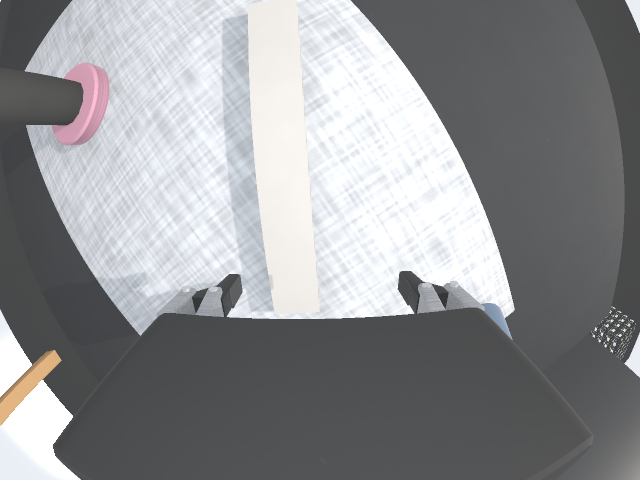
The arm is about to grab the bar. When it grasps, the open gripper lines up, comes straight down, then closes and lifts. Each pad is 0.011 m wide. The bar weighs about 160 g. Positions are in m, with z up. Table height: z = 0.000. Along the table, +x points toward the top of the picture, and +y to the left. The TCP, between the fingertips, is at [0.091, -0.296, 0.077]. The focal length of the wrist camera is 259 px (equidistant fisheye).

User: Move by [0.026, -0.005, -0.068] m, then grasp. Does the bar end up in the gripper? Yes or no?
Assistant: No

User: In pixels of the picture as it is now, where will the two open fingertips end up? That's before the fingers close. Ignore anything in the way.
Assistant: [269, 214] and [381, 212]

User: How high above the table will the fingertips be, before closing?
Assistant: 0.009 m

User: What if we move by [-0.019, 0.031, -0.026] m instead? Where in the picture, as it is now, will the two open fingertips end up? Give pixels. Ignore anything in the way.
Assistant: [213, 290] and [338, 290]

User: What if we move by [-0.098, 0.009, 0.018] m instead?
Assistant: [245, 415] and [370, 415]

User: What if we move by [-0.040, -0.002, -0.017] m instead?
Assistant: [258, 325] and [386, 322]

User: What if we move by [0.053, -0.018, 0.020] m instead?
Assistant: [258, 189] and [457, 189]

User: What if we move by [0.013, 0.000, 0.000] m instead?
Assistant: [239, 260] and [401, 257]

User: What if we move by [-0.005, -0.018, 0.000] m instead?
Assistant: [273, 291] and [425, 286]

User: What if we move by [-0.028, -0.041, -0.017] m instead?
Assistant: [316, 311] and [441, 304]

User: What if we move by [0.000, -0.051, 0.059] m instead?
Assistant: [344, 358] and [535, 327]
